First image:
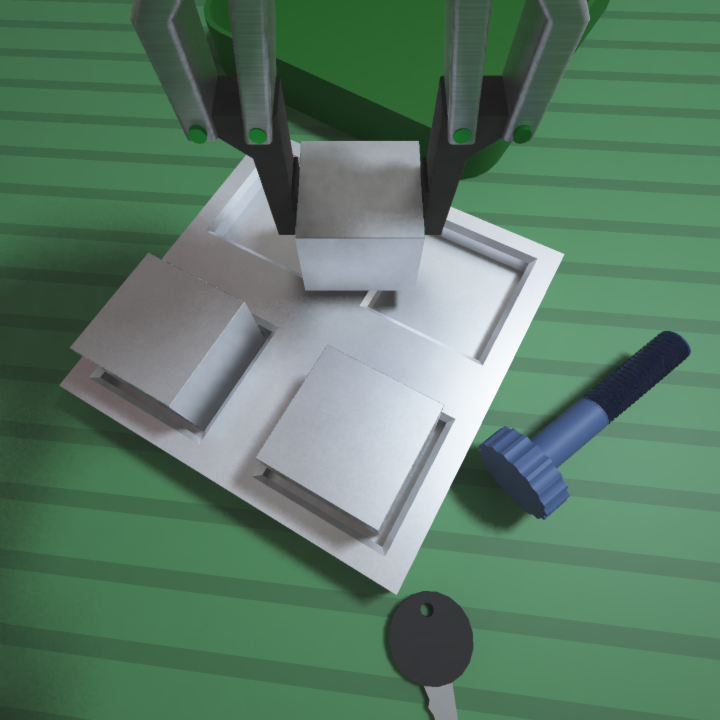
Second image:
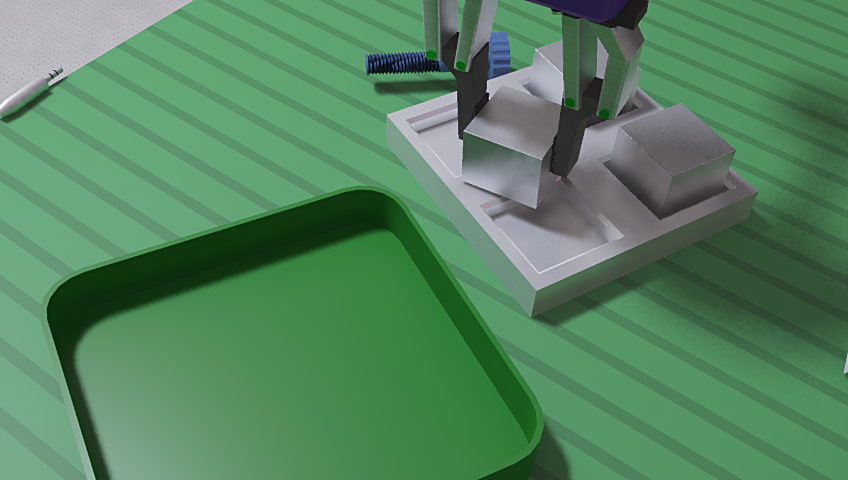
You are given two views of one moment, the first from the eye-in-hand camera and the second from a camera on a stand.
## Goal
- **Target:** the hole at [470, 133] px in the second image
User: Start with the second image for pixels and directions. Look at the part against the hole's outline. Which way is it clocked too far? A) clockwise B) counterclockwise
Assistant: B
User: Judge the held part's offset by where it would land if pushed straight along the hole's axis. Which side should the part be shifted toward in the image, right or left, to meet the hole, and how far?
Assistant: Left, 24.2 mm
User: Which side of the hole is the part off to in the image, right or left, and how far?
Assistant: Right, 24.2 mm
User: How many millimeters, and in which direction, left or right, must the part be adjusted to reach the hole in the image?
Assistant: 24.2 mm, left
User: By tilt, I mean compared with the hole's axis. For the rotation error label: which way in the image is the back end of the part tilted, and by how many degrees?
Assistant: Left, 3°
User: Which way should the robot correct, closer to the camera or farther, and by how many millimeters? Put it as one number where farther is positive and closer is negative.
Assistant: +25.3 mm
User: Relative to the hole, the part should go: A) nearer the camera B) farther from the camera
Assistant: B
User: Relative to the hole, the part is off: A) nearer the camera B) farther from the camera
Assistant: A
